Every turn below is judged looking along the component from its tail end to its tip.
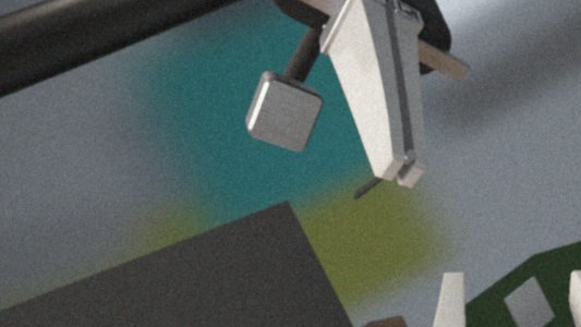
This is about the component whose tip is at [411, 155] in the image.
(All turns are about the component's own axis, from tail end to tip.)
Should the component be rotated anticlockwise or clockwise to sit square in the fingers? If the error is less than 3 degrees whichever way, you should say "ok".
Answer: Clockwise
